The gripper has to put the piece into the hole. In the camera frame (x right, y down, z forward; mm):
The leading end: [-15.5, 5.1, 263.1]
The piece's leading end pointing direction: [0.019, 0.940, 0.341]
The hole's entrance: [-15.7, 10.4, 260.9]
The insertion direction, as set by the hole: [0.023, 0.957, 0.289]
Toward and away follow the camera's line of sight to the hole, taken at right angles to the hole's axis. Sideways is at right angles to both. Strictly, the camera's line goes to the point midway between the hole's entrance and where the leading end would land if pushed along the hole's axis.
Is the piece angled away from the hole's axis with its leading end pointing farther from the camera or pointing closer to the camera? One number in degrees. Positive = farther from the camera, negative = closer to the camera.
3

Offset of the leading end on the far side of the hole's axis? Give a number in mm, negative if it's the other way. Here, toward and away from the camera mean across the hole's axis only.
3.7

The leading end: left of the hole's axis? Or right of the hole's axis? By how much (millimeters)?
Right, 0.5 mm
